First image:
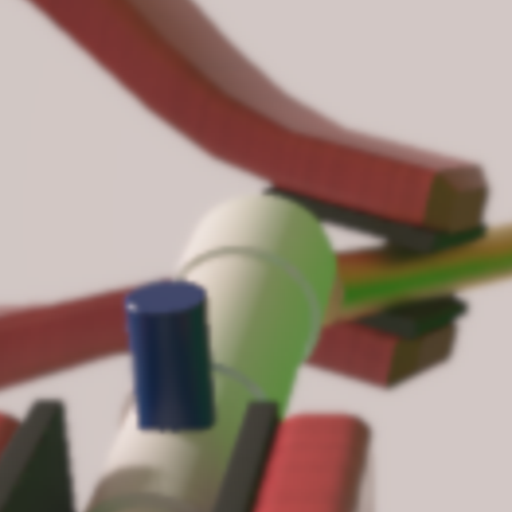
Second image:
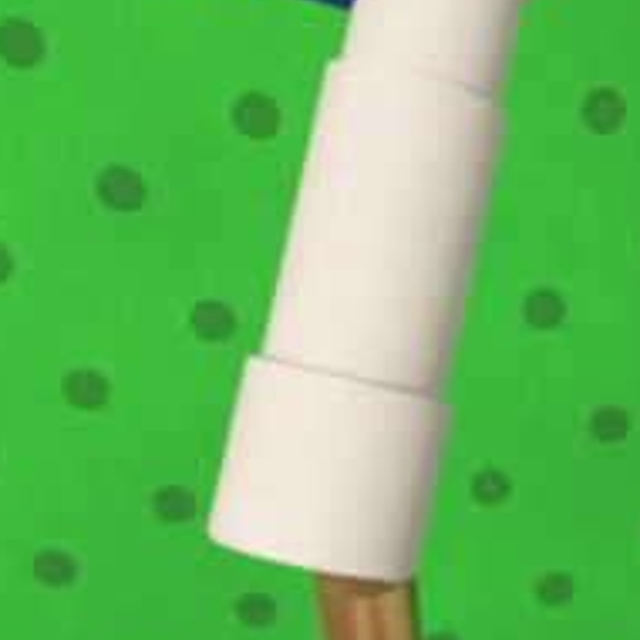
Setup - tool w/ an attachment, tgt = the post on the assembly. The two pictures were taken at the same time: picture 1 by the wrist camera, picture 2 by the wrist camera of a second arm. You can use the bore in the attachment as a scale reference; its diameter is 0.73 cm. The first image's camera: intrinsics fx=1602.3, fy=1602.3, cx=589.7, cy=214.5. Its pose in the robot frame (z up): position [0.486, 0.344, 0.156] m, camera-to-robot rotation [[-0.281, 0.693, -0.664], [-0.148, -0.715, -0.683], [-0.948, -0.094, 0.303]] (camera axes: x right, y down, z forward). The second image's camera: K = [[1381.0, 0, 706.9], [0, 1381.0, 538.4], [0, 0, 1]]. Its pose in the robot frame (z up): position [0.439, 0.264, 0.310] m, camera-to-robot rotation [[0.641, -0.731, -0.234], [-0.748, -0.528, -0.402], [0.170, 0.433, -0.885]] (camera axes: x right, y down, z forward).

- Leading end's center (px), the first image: [263, 260]
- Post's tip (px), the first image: [311, 291]
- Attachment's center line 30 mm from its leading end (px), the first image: [199, 428]
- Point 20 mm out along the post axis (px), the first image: [178, 319]
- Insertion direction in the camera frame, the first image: [0.37, -0.06, 0.93]
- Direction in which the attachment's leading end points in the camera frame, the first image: [-0.03, -0.38, 0.92]
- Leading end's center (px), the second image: [312, 557]
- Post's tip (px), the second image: [364, 572]
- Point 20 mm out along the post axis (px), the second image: [330, 288]
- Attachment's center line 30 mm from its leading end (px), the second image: [418, 97]
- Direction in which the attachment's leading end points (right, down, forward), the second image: [-0.23, 0.97, 0.04]
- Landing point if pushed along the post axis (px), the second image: [318, 599]
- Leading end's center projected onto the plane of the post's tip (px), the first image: [283, 257]
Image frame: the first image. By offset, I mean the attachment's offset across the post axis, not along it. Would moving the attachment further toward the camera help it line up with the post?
Yes
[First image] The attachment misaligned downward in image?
No
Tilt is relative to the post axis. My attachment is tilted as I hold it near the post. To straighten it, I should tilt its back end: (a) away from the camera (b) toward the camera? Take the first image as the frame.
a
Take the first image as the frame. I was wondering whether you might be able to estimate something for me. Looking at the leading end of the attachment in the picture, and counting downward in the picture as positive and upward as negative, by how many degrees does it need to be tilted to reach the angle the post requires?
+22.6°
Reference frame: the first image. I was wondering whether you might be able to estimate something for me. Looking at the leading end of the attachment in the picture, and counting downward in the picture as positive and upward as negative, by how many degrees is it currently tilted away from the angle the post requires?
-22.6°
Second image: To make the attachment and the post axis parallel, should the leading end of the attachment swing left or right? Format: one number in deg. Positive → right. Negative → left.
19.6
